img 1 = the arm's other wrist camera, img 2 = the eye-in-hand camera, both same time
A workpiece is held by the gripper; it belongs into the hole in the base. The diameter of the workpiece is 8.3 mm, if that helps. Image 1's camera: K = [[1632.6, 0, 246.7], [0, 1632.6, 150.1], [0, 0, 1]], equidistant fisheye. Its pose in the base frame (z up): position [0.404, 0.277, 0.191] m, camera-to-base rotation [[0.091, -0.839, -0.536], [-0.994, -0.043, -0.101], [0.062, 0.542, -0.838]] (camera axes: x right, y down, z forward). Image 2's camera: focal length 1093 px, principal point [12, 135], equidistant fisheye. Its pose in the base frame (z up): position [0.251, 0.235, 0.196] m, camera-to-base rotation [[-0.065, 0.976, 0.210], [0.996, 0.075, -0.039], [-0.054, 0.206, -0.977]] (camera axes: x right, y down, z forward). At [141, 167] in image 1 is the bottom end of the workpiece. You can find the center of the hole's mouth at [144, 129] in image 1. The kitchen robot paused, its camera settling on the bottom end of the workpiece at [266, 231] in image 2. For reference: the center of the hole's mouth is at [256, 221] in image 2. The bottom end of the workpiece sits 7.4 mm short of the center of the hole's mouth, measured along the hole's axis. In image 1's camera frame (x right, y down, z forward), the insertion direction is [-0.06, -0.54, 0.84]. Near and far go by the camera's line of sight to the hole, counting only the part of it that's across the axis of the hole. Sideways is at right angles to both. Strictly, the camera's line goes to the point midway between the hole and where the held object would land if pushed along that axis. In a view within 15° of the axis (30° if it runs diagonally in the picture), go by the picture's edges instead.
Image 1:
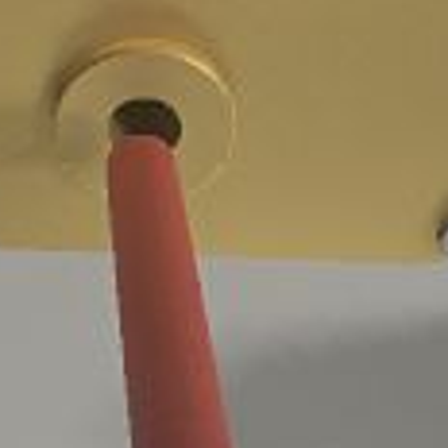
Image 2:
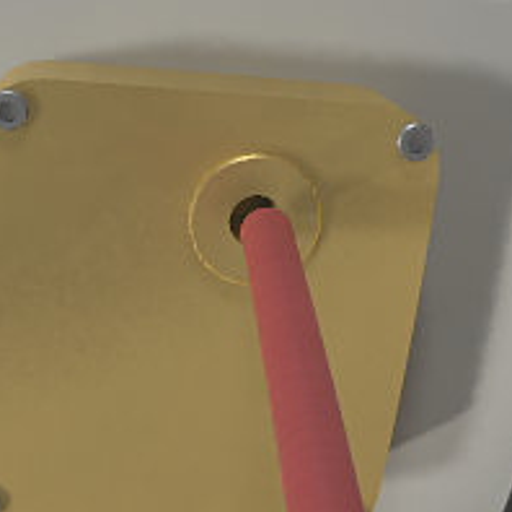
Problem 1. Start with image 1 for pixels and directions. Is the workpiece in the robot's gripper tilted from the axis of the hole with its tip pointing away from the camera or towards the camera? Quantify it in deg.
away, 11°
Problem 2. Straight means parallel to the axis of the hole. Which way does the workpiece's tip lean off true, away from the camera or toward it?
Away
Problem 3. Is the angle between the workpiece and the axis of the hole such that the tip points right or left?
left
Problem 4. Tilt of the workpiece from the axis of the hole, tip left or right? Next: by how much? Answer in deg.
left, 3°
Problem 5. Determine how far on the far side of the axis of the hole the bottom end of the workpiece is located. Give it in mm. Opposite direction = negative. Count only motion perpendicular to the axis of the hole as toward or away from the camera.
0.6
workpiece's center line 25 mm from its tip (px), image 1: [154, 262]
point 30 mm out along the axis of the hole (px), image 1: [147, 281]
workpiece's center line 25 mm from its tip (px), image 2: [285, 314]
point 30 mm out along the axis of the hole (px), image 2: [290, 282]
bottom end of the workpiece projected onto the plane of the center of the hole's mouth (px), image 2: [258, 218]
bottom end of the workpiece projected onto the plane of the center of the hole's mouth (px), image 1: [140, 134]
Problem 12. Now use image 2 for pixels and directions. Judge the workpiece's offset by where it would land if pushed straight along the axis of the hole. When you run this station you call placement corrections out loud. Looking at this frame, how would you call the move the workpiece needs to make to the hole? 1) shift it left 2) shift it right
1
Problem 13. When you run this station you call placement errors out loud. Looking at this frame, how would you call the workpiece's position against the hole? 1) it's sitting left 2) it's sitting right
2
